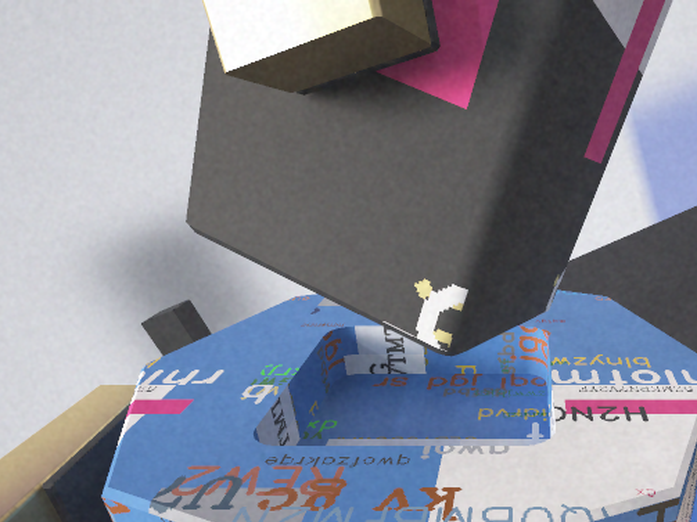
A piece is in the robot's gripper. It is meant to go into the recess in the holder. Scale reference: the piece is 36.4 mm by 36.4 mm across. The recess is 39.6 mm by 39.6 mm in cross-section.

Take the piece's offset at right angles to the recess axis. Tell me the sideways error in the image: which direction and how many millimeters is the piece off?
Left, 3 mm
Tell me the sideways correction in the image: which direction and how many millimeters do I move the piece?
Right, 3 mm
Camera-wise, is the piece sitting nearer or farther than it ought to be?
nearer
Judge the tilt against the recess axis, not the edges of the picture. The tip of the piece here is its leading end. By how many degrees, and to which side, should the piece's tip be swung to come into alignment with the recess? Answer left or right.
21 degrees, right
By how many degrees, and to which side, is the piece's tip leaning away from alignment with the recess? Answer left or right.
21 degrees, left
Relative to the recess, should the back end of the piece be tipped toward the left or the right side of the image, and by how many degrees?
Toward the left side, 21 degrees
